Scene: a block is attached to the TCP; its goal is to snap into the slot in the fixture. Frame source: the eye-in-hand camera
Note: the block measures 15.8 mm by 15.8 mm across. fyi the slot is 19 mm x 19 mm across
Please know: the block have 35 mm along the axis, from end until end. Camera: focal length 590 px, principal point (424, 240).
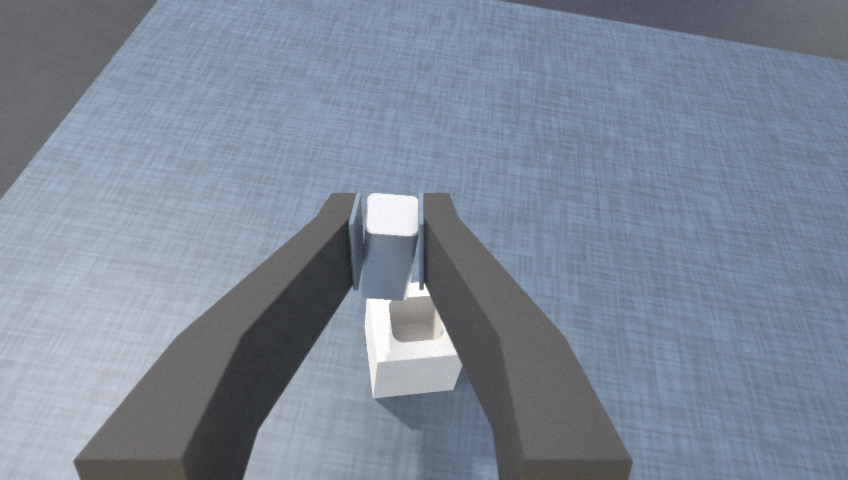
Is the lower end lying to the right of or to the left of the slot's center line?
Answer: left
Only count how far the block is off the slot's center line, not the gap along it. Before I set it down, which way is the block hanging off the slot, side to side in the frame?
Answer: Left
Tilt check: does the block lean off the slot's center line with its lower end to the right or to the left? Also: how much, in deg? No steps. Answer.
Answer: 0 degrees
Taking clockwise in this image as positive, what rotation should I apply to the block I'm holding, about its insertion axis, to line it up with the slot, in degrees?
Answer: -10°
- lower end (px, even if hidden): (385, 281)
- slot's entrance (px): (415, 318)
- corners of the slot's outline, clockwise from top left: (387, 298), (436, 295), (445, 338), (393, 343)
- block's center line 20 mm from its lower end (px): (389, 245)
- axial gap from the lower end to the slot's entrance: 21 mm
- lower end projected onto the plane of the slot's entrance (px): (381, 313)
